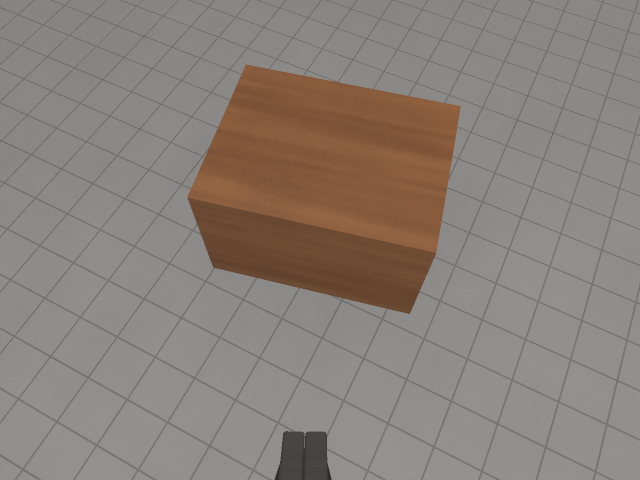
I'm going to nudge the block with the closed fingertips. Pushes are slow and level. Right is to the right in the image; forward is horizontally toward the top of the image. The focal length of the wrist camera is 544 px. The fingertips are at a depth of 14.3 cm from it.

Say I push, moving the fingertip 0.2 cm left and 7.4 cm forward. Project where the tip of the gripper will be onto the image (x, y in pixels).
(302, 207)

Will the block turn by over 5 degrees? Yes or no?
Yes
